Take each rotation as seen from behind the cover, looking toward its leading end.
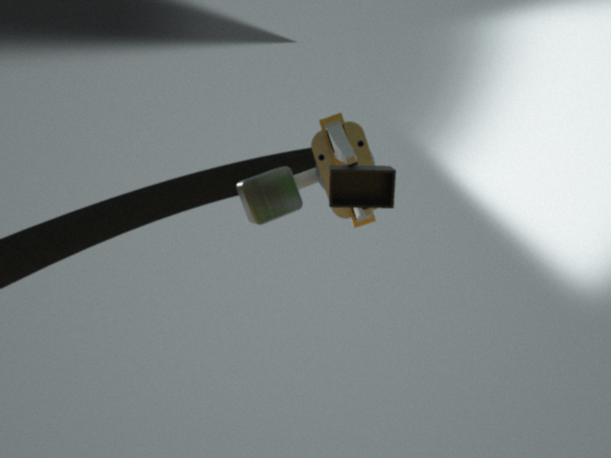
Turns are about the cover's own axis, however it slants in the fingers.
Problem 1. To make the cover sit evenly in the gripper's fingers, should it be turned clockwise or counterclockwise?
clockwise
